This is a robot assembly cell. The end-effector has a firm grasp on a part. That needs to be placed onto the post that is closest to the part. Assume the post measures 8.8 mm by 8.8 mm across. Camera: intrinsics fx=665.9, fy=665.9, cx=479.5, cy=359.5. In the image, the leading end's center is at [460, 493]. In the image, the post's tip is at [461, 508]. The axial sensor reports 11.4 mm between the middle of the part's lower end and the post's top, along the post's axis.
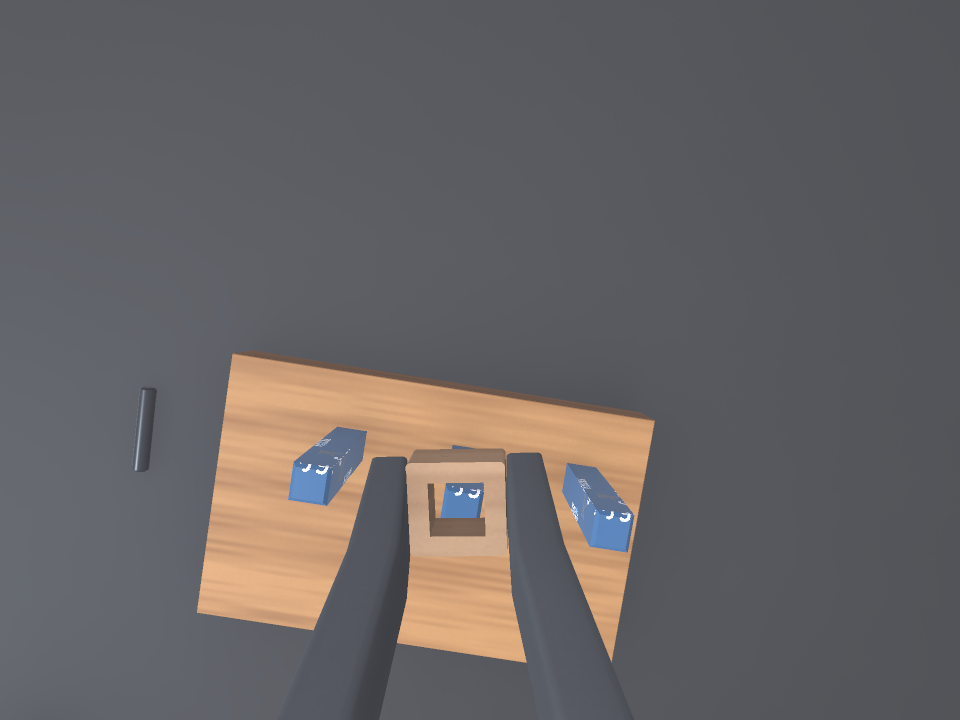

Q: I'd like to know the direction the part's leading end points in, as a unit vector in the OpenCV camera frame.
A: [0.05, -0.16, 0.99]
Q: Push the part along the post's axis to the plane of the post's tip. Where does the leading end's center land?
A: [461, 479]
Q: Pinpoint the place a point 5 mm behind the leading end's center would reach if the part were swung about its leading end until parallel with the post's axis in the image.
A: [460, 499]
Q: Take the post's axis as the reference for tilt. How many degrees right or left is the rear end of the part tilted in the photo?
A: 3° left.
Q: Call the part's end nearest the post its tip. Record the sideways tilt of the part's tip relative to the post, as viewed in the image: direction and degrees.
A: Right, 3°
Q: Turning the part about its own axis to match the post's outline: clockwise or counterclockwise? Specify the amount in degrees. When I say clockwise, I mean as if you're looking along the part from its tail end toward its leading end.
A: 11° clockwise
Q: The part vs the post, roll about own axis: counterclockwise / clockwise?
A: counterclockwise
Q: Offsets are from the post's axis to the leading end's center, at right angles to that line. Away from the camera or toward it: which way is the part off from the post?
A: toward
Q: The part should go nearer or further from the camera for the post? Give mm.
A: Further, 6.6 mm.
